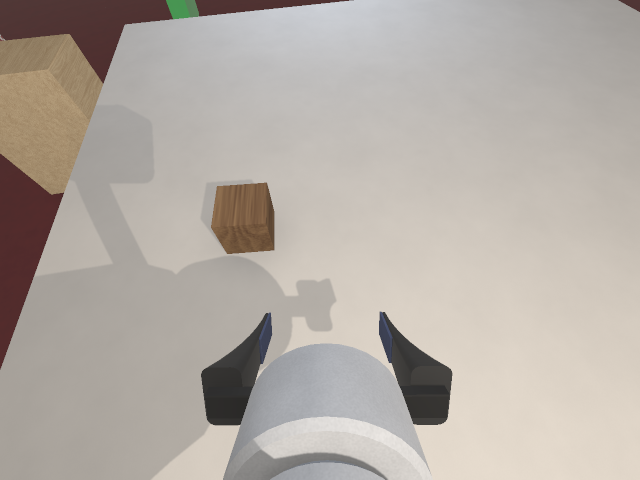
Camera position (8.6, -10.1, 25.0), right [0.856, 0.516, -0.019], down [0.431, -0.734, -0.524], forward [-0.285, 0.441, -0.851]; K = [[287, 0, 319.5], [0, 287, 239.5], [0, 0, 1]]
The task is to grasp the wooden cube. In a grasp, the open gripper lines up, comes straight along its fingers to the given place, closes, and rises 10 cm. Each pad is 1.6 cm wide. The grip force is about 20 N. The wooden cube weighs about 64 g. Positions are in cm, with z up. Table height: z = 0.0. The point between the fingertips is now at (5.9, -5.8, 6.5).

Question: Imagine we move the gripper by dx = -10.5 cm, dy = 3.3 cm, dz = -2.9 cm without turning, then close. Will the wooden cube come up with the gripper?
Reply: No.

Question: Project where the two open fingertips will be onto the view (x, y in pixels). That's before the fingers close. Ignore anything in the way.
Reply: (203, 239) and (280, 238)

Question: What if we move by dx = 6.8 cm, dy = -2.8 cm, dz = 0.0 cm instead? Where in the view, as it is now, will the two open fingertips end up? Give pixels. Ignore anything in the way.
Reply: (343, 434) and (473, 433)

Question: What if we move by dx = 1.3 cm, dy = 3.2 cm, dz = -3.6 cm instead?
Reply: (316, 309) and (404, 308)

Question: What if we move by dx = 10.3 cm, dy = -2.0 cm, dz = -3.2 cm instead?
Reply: (398, 454) and (513, 454)

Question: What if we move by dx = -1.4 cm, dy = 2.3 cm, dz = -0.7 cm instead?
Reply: (275, 288) and (372, 287)

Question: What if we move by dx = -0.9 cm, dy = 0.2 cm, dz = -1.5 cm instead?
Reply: (266, 320) and (365, 320)

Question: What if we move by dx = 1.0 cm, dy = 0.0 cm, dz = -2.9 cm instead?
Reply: (289, 341) and (385, 341)

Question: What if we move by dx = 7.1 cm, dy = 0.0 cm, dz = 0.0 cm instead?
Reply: (372, 387) and (493, 386)
